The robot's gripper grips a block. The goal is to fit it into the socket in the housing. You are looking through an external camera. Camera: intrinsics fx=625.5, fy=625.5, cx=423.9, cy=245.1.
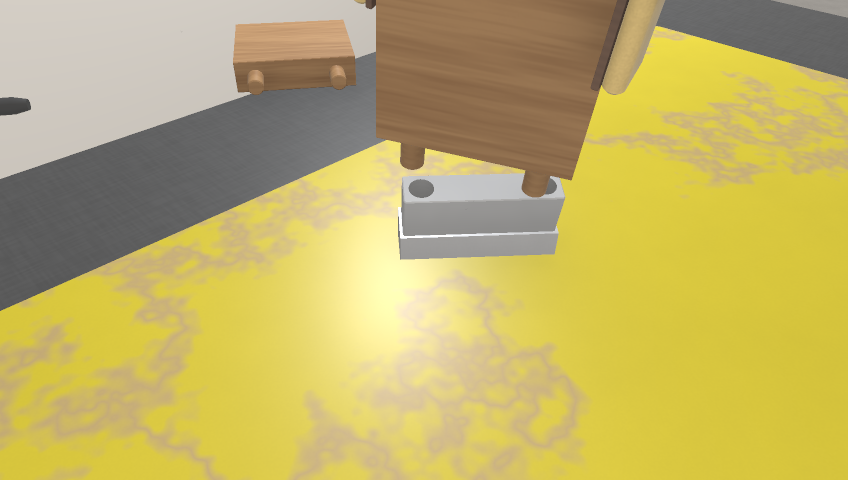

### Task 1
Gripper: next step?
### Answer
Tilt the block's rear end 4° nearer to the camera, pivoting on its leading end. Turn it 20° anticlockwise, as seen from its rear end. Shift the block 5 mm to the right and 2 mm nearer to the camera. Then guide it straight in.

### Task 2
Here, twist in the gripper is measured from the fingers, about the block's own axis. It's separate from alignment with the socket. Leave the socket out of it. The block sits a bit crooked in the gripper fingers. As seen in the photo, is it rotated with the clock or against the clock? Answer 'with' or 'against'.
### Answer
against
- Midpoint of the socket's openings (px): (483, 186)
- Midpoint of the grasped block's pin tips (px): (471, 176)
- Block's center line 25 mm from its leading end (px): (480, 120)
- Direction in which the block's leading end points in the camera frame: [-0.06, 0.67, 0.74]
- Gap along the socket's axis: 2 mm
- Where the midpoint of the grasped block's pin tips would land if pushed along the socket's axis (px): (471, 181)
